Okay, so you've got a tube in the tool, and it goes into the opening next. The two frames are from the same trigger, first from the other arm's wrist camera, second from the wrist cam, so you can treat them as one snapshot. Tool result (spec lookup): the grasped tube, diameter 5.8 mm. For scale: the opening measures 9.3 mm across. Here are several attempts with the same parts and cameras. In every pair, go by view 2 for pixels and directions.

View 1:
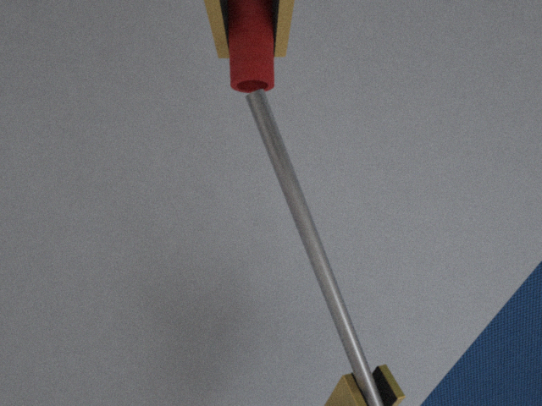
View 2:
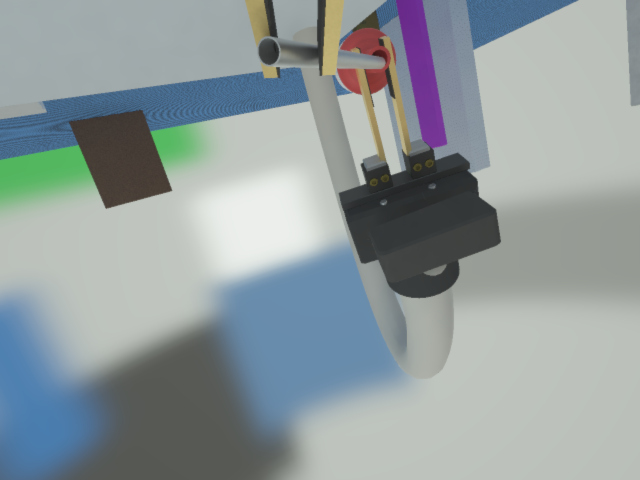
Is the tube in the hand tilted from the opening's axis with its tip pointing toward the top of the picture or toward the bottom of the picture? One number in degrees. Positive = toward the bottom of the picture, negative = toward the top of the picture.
-0.9

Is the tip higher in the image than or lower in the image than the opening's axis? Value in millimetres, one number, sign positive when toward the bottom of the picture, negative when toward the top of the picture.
1.9
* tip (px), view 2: (379, 63)
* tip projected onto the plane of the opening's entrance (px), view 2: (379, 63)
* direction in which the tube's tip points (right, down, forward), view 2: [0.34, -0.42, 0.84]
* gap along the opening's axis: 2.7 mm

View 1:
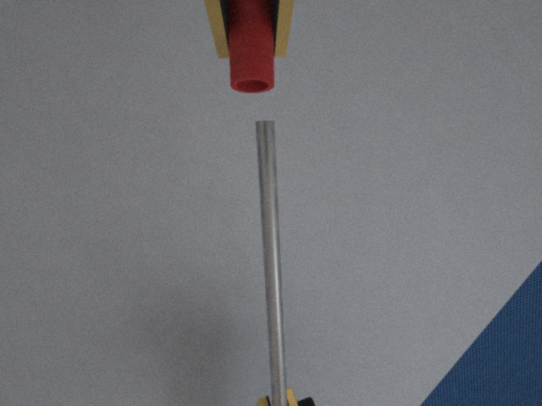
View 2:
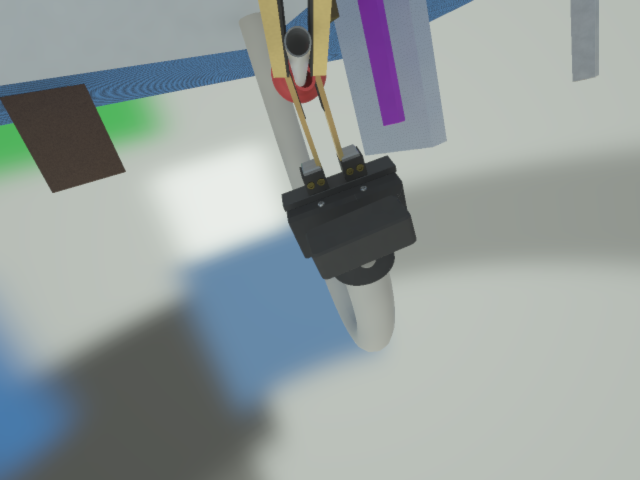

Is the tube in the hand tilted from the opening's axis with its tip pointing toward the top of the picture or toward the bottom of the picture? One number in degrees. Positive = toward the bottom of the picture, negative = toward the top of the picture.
8.0

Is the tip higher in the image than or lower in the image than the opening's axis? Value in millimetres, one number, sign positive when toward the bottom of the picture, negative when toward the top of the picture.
0.0
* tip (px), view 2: (300, 80)
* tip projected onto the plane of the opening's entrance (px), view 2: (298, 79)
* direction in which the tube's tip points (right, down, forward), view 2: [-0.05, -0.38, 0.93]
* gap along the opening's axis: 9.9 mm
